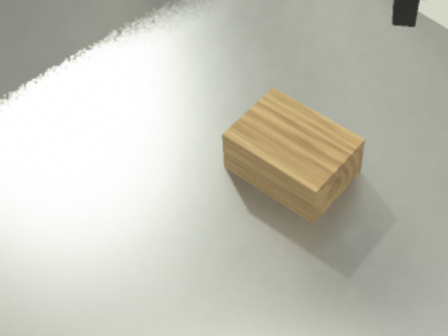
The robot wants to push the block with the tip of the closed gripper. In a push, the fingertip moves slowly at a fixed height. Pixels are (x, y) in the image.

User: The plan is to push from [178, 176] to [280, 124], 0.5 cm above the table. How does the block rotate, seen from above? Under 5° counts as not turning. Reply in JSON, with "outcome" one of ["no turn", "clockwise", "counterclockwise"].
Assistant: {"outcome": "clockwise"}
